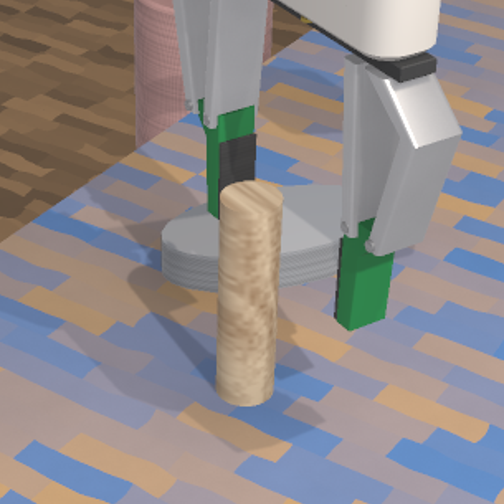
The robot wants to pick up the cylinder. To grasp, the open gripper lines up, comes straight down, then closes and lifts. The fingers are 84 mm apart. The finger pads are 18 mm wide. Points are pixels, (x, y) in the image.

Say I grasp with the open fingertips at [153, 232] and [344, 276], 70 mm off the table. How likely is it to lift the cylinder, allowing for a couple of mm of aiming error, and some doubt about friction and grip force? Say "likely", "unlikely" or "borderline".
likely
